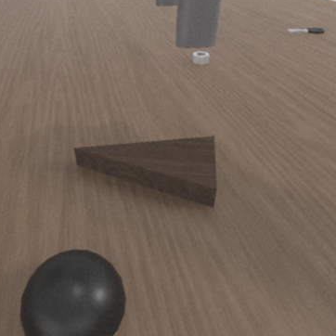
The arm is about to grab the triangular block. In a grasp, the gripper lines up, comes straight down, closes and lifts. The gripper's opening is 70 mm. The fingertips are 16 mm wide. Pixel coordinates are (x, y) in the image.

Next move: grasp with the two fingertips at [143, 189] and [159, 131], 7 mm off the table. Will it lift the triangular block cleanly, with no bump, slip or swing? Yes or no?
Yes
